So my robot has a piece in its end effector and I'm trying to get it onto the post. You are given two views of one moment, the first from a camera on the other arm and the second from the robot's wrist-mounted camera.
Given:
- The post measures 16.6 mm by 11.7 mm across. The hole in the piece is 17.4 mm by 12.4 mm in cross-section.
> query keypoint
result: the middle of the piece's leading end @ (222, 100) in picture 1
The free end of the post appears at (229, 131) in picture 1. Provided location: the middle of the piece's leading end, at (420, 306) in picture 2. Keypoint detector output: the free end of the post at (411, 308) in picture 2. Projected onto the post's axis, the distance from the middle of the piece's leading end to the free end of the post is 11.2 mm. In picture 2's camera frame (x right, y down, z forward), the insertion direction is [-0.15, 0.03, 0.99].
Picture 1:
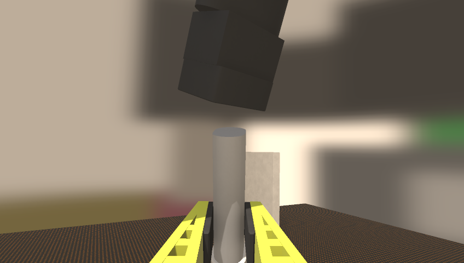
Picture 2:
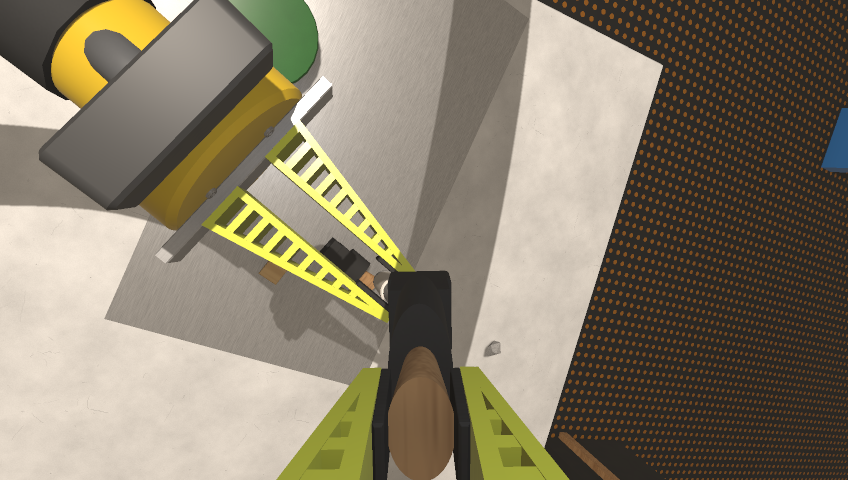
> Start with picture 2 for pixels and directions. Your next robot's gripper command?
Swing the piece's tail end 8 degrees right and 12 degrees up in the image, pivoting on its leading end. Turn it 41 degrees counterclockwise, as seen from its tail end. Move the piece 1.8 mm left and 1.9 mm down in the image. Then slide it straight on.
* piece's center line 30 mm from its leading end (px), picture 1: (244, 12)
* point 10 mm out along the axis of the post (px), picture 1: (229, 104)
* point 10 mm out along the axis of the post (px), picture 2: (414, 311)
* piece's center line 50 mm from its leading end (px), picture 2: (420, 370)
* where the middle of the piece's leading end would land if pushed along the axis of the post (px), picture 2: (415, 302)
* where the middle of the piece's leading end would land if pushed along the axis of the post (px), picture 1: (222, 131)
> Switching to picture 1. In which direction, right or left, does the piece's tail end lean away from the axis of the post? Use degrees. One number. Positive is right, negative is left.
14
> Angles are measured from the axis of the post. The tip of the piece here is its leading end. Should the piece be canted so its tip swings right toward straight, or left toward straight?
Right
